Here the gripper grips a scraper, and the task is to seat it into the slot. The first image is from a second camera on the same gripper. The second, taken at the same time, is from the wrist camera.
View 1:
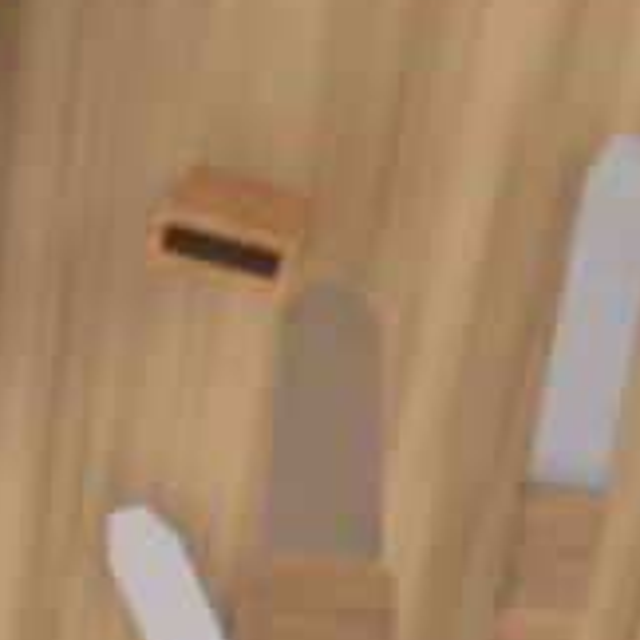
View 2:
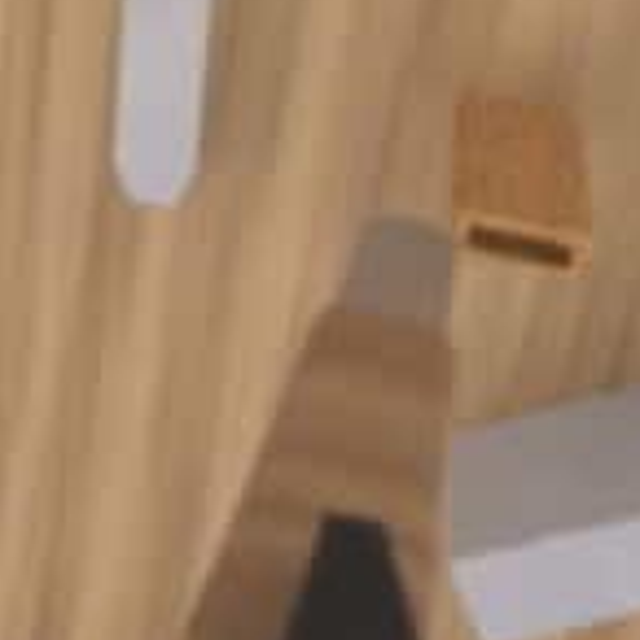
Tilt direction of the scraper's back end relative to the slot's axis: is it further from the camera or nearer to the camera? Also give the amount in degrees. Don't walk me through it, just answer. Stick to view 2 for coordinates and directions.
nearer, 18°

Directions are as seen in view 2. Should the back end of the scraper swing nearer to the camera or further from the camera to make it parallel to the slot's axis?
further

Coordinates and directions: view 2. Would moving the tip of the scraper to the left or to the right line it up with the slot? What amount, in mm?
right, 15.9 mm

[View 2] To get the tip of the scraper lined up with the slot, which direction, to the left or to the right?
right

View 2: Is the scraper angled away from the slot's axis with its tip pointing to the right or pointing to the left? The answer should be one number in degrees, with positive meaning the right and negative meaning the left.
1

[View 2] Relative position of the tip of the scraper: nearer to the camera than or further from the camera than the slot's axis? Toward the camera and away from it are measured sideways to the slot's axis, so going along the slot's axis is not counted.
nearer

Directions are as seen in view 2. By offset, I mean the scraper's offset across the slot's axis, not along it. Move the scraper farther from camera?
Yes

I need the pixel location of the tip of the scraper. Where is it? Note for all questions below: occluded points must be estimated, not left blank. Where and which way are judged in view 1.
(335, 288)

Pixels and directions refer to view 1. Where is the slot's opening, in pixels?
(221, 251)

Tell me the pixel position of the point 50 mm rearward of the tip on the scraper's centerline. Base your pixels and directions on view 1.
(322, 515)

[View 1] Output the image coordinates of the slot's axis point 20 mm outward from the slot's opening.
(199, 283)

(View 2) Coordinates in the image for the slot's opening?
(521, 247)

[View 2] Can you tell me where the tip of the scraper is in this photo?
(414, 221)

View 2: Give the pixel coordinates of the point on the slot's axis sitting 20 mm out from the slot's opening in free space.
(525, 326)

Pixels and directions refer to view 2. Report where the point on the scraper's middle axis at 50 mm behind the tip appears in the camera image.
(387, 327)

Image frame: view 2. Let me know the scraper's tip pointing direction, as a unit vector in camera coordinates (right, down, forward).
[-0.01, -0.10, 1.00]

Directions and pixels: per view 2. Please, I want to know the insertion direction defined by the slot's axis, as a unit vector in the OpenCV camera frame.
[-0.03, -0.40, 0.92]

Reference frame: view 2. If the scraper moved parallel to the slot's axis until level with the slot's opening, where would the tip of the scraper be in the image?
(414, 219)

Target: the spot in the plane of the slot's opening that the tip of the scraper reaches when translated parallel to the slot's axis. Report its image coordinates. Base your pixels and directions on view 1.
(335, 287)

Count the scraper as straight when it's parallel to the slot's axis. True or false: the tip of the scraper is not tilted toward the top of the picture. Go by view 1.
False

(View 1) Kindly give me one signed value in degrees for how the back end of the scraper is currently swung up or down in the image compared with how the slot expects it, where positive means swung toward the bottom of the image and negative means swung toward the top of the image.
+18°
